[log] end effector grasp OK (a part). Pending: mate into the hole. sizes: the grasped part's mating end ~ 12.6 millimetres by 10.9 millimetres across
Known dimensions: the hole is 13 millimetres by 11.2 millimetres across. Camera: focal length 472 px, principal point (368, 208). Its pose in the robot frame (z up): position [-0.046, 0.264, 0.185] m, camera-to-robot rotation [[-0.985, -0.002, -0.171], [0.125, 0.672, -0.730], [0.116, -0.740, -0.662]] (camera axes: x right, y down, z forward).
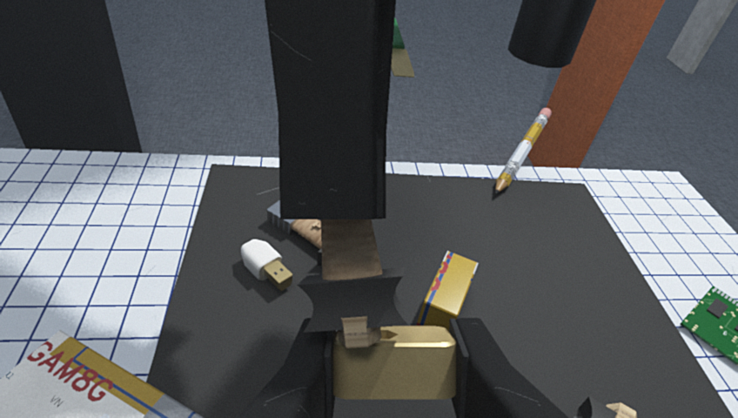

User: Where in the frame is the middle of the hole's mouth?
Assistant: (378, 334)
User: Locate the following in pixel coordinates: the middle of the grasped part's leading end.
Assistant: (360, 340)
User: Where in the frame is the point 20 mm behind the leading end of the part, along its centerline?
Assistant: (352, 272)
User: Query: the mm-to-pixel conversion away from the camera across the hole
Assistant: 0.8
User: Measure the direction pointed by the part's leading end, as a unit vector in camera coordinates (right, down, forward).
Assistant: [0.12, 0.99, 0.09]
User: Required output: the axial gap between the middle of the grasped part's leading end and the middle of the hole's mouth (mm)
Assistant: 1
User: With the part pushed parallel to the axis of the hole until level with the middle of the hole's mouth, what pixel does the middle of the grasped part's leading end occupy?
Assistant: (360, 344)
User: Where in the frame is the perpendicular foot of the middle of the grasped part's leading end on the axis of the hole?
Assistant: (378, 331)
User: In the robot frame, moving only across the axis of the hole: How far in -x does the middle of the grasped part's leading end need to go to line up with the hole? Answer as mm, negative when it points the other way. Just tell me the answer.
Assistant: 7
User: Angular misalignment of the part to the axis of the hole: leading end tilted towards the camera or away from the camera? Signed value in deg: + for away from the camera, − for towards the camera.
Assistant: 6
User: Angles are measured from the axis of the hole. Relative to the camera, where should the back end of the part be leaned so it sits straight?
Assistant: Away from the camera
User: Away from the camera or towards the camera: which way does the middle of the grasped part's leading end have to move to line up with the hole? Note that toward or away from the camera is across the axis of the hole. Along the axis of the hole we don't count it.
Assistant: away
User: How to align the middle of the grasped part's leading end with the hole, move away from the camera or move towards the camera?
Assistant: away
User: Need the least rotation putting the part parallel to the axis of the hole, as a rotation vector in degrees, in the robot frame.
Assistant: [5, -6, -5]
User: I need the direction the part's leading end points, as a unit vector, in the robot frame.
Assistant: [-0.13, 0.61, -0.78]
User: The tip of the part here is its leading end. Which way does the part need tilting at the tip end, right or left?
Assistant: Left
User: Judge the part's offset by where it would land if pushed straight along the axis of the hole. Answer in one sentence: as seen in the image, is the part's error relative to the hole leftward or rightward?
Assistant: Its error is leftward.
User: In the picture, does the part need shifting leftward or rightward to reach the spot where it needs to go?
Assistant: It needs shifting rightward.
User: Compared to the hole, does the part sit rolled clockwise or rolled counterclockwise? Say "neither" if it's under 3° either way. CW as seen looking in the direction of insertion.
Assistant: clockwise
